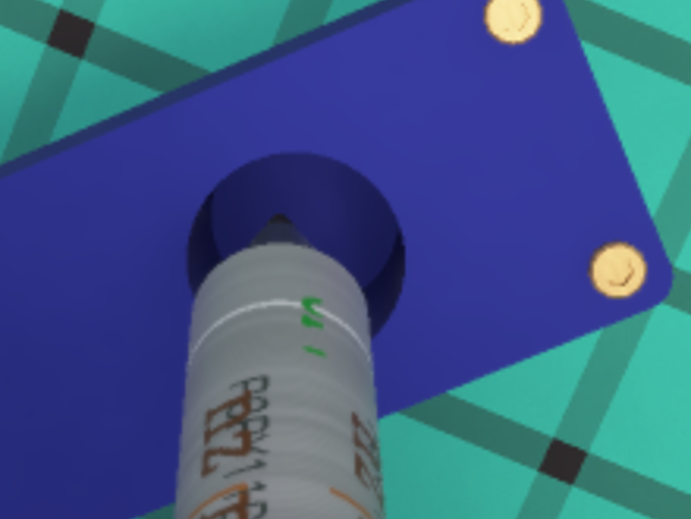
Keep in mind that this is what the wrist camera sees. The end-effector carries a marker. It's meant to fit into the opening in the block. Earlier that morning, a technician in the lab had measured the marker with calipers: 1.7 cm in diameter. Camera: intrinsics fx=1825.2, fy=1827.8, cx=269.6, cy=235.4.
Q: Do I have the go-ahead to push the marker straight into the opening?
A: No. Tilt the marker's back end 2 degrees left and 18 degrees up in the image, pivoting on its leading end. Move the marker 5 mm down in the image. Then slide it straight in.
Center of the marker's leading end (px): [279, 220]
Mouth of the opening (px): [295, 261]
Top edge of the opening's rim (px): [295, 152]
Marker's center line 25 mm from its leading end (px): [279, 338]
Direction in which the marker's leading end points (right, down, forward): [0.00, -0.45, 0.89]
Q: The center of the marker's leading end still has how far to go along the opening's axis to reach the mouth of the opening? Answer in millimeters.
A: Hard to tell when looking along the axis: about 0 to 15 mm. A side view would help.
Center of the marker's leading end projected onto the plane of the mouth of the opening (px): [280, 218]
